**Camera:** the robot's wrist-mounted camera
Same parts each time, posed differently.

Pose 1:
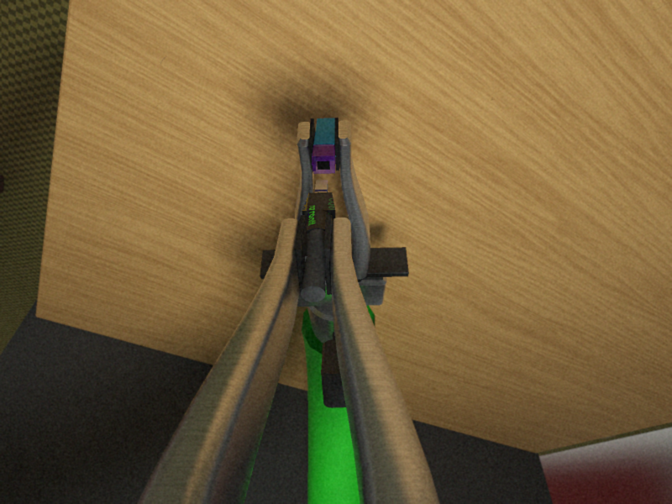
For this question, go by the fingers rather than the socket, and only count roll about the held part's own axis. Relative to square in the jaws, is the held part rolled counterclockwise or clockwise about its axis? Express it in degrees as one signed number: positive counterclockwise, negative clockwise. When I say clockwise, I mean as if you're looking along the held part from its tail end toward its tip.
0
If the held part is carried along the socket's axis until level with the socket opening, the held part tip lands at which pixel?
[323, 165]
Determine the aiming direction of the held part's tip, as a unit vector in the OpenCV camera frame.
[0.01, -0.62, 0.79]

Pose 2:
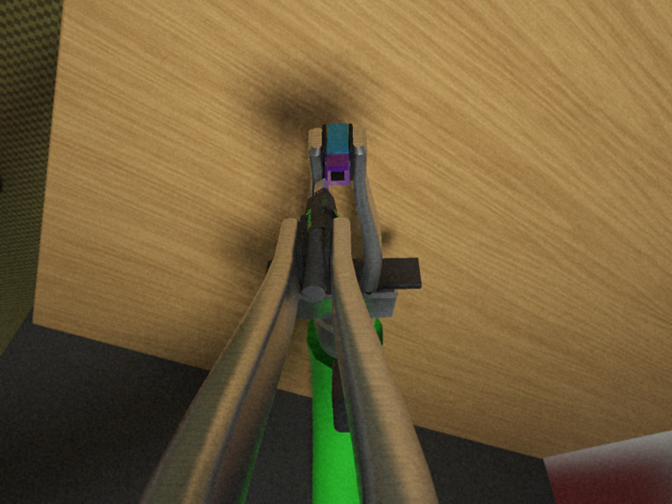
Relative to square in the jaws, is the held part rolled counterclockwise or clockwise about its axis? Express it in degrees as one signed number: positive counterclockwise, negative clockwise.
32
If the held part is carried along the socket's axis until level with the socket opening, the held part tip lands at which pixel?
[322, 182]
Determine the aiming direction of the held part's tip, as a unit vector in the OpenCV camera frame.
[0.01, -0.62, 0.79]

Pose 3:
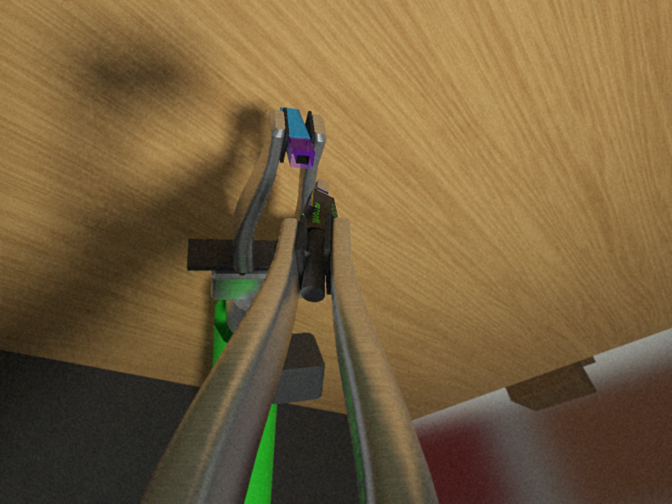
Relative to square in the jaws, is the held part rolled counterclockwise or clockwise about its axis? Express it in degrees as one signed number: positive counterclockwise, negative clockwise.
-30
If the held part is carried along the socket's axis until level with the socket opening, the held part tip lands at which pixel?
[315, 165]
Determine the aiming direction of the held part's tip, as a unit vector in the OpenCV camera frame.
[0.01, -0.62, 0.79]

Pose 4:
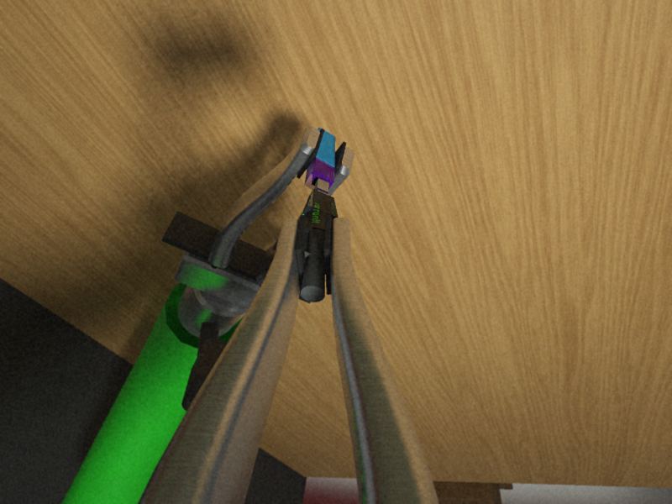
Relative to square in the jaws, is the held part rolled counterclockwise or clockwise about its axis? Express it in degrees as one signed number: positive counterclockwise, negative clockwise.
-28
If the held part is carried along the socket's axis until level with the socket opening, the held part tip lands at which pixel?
[322, 179]
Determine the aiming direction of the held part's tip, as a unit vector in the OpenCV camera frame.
[0.01, -0.62, 0.79]

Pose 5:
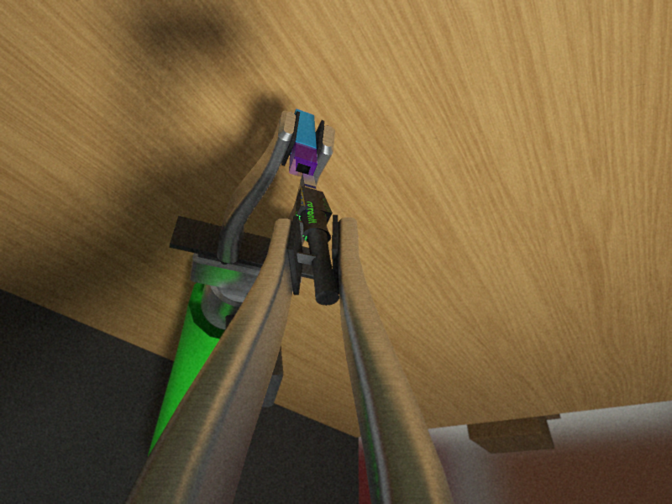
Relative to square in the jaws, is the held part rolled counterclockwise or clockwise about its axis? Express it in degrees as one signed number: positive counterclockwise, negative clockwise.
-24
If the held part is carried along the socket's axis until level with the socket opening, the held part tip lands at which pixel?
[306, 168]
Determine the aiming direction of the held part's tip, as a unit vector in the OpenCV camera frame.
[-0.14, -0.67, 0.73]

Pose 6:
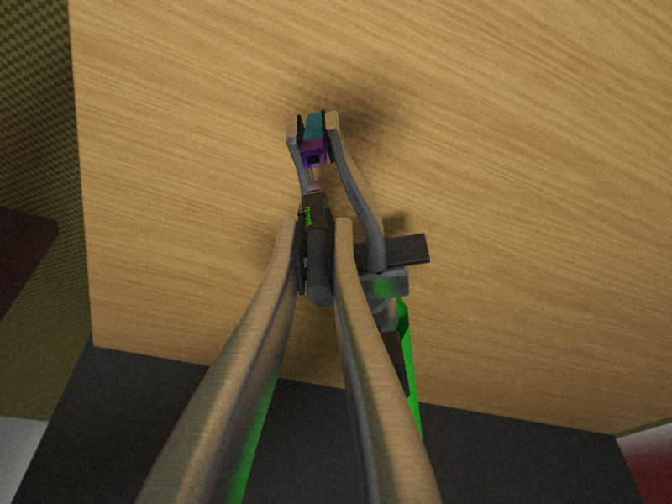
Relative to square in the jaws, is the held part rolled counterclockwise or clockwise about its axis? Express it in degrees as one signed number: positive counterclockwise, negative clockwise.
9
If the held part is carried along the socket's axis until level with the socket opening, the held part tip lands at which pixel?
[316, 167]
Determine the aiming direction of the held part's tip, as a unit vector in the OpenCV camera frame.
[-0.06, -0.61, 0.79]
